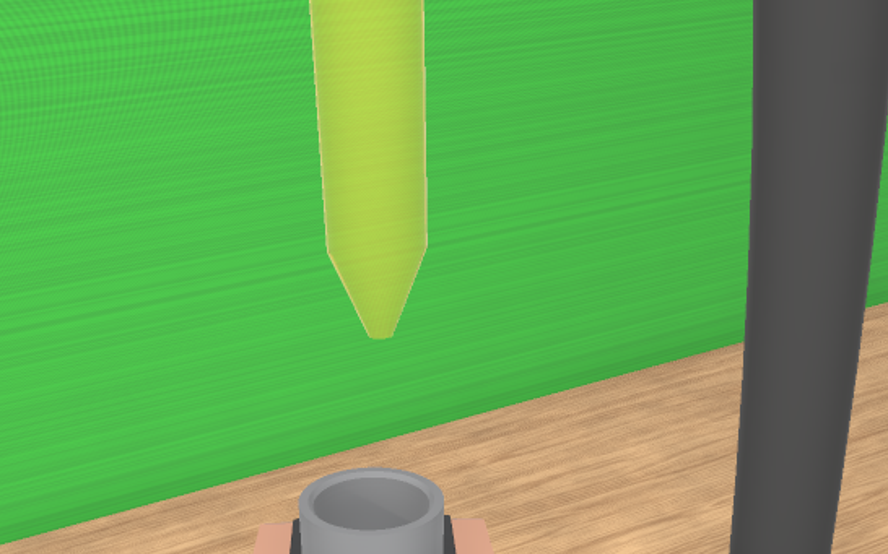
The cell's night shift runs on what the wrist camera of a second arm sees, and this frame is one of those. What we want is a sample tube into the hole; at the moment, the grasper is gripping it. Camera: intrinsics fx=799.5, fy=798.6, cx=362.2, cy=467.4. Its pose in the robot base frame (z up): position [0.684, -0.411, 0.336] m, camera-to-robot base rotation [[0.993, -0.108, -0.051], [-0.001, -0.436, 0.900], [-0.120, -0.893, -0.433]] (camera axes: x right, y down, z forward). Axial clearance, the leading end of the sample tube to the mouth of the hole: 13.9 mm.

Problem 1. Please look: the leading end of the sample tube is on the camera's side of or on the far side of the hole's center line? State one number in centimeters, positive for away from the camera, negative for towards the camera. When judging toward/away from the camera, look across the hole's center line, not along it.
2.53

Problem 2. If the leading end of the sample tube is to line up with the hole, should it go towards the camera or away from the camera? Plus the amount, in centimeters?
2.53 cm towards

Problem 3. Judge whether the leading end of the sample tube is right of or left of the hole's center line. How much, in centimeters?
0.18 cm right

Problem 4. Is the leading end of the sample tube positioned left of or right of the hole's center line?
Right

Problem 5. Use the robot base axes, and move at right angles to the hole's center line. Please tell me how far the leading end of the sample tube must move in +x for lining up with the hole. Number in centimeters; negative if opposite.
-0.20

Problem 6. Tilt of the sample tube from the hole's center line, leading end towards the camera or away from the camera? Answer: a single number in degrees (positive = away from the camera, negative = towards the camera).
1

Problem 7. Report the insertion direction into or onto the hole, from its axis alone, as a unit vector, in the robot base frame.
[-0.09, -0.01, -1.00]

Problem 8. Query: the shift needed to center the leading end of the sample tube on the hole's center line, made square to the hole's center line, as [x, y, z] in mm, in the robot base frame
[-2.0, -25.3, 0.3]

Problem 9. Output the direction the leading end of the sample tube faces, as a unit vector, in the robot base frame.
[-0.07, 0.01, -1.00]

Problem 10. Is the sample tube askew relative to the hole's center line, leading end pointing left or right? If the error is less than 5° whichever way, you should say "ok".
ok

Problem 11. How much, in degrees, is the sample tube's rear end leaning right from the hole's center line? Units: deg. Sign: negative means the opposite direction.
-1

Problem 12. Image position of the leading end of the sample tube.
(380, 335)

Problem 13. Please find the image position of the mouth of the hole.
(371, 498)

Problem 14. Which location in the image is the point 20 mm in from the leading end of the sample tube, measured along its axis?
(374, 193)

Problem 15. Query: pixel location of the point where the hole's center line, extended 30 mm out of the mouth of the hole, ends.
(365, 258)

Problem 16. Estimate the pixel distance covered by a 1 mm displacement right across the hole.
7.9

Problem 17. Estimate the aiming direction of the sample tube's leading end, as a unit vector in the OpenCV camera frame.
[0.05, 0.89, 0.45]

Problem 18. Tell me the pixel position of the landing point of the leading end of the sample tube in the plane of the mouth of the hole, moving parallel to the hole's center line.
(382, 422)
